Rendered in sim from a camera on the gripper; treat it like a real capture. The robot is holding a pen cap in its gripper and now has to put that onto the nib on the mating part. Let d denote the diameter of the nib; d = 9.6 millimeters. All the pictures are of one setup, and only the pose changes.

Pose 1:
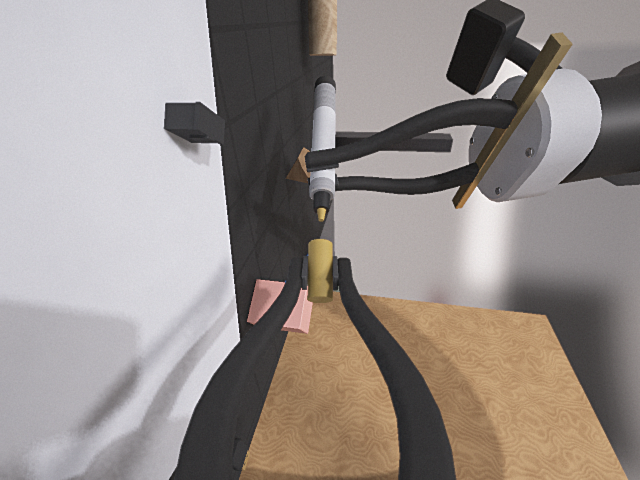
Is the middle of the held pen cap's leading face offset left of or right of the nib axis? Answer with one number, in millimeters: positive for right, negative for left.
0.0

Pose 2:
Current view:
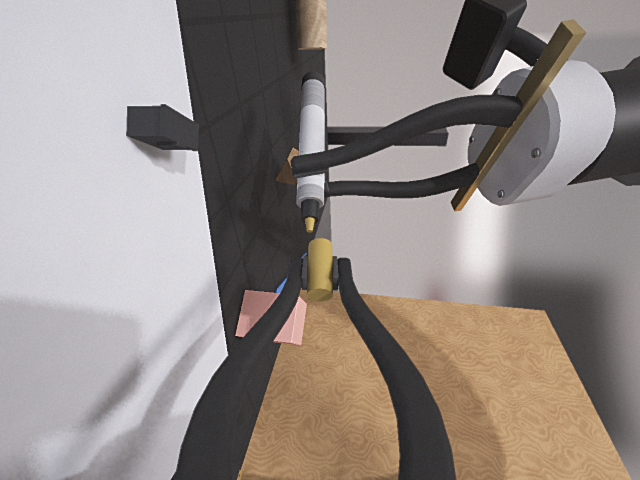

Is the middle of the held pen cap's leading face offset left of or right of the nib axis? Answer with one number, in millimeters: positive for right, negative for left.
5.7

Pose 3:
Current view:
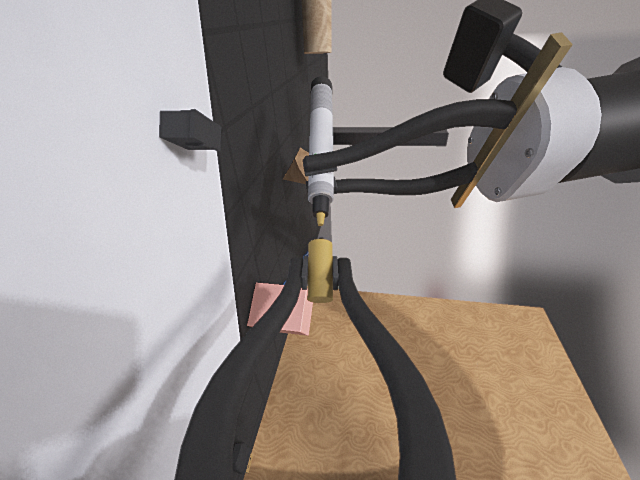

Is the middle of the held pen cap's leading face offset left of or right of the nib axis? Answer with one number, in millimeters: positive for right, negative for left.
0.0

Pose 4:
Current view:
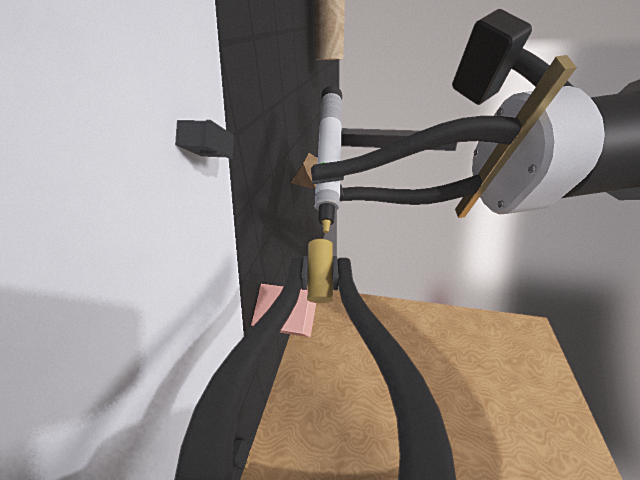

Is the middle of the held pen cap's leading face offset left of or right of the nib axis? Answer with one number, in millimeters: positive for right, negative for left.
-2.6

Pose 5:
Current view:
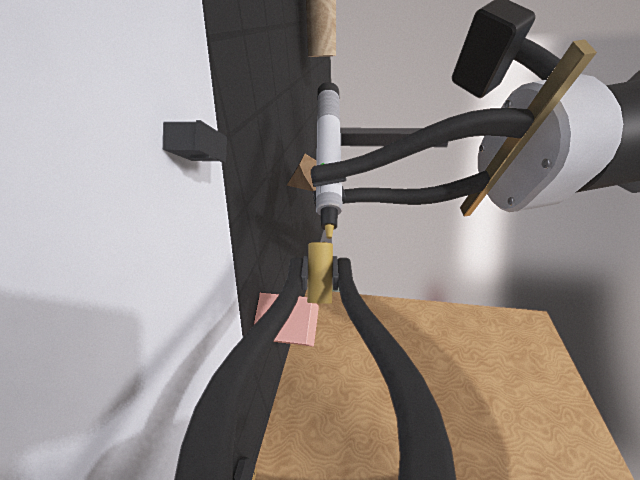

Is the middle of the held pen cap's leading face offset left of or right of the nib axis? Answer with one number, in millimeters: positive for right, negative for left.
-4.4
